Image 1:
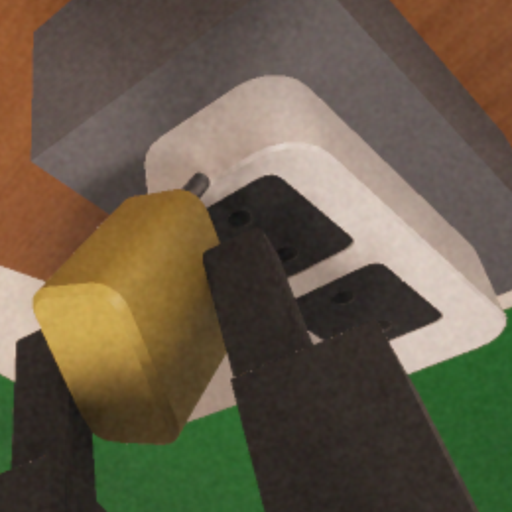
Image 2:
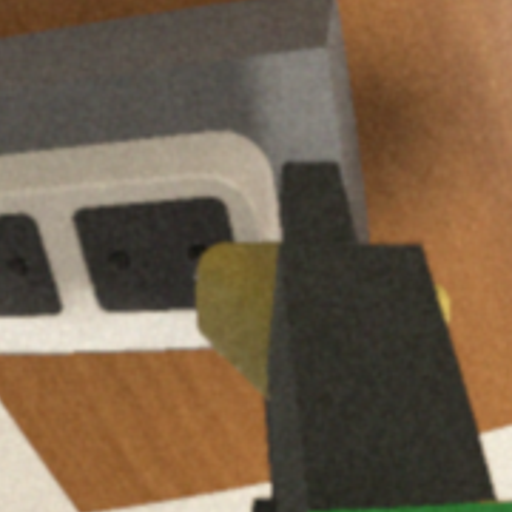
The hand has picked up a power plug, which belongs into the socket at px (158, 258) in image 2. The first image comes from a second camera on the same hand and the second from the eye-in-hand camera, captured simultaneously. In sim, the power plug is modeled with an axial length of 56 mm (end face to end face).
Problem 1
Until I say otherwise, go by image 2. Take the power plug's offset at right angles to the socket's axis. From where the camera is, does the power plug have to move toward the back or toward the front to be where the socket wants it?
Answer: back
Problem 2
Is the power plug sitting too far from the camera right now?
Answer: No
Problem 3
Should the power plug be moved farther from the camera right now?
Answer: Yes
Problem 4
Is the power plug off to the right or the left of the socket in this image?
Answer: The right
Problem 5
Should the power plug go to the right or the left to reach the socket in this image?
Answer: The left
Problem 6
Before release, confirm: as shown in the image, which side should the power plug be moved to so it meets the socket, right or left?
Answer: Left
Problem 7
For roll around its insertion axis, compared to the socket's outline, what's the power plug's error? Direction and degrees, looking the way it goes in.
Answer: Clockwise 14°
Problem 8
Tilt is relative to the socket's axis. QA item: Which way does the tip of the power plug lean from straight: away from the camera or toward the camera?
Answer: The tip leans 26° away from the camera.
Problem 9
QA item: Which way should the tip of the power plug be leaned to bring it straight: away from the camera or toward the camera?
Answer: The tip should be leaned 26° toward the camera.
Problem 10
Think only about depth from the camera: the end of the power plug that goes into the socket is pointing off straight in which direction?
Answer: Away from the camera
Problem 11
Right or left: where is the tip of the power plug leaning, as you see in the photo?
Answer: left
